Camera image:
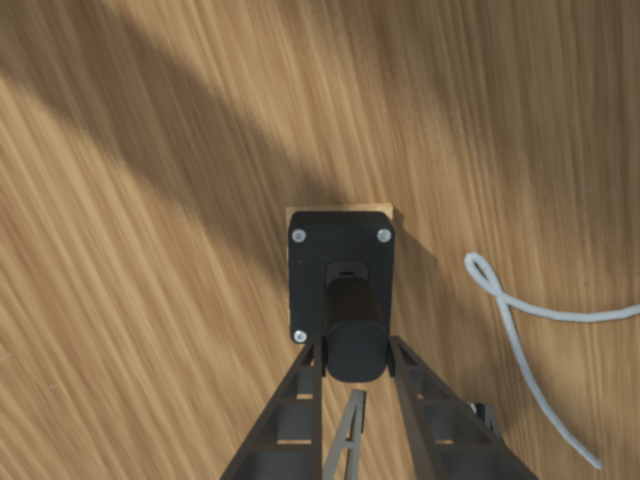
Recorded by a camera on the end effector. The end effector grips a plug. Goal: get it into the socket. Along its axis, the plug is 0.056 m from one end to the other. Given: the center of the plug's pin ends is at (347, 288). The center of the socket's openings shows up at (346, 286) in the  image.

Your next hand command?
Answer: It's lined up and straight, so push it straight in.
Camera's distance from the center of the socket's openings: 21.7 cm
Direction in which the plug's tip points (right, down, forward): [0.00, -0.31, 0.95]
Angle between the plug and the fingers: 0°
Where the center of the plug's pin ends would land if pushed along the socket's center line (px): (346, 286)
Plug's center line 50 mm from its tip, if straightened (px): (355, 344)
